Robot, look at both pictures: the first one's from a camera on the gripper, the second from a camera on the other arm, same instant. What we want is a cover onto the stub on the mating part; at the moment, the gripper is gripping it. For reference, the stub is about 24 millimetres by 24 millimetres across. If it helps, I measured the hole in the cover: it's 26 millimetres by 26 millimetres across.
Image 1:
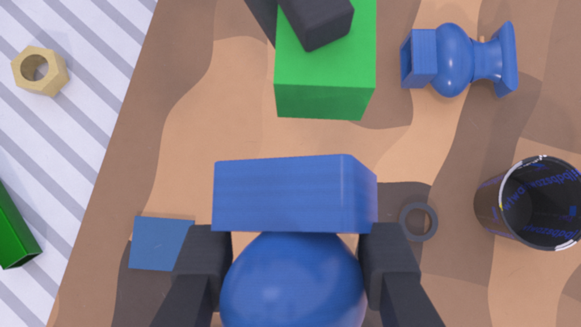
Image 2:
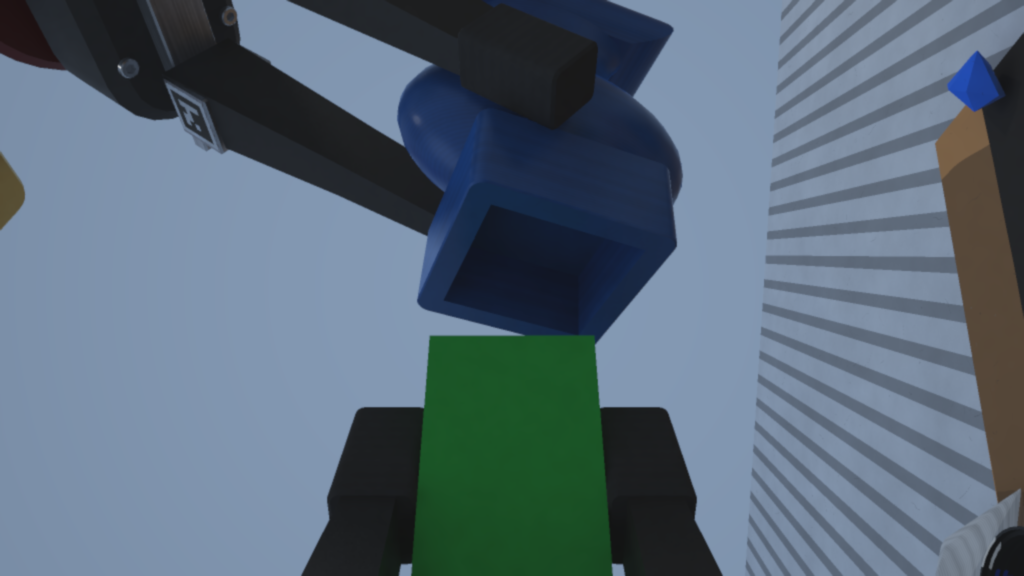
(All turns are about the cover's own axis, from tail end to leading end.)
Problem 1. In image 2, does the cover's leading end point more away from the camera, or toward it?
Toward
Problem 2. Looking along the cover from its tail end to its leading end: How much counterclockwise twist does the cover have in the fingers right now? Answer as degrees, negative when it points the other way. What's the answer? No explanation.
20.3
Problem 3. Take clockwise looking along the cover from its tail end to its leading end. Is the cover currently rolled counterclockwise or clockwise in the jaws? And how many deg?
Counterclockwise, 20.3°
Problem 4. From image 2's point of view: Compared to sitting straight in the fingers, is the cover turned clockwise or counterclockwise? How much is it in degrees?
Clockwise, 20.3°
